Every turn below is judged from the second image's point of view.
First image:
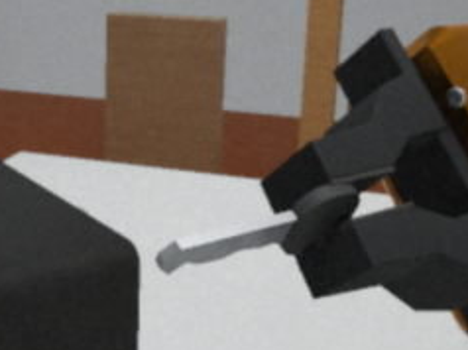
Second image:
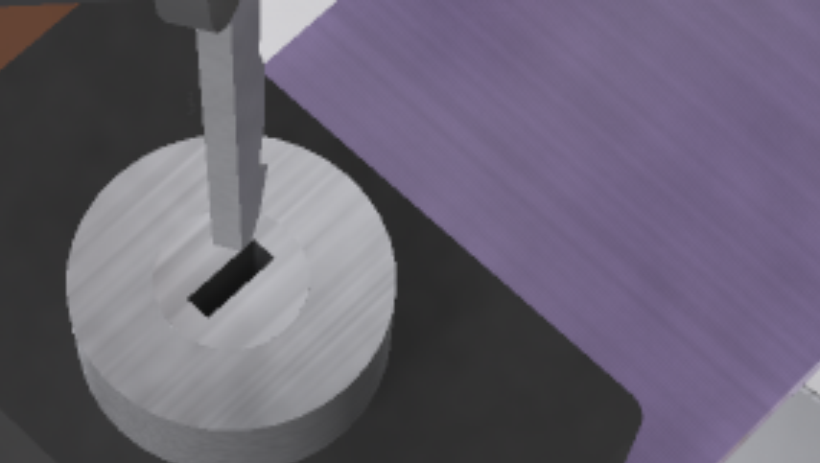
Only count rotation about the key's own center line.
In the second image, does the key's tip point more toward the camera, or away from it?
away
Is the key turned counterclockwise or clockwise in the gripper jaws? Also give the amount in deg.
clockwise, 18°
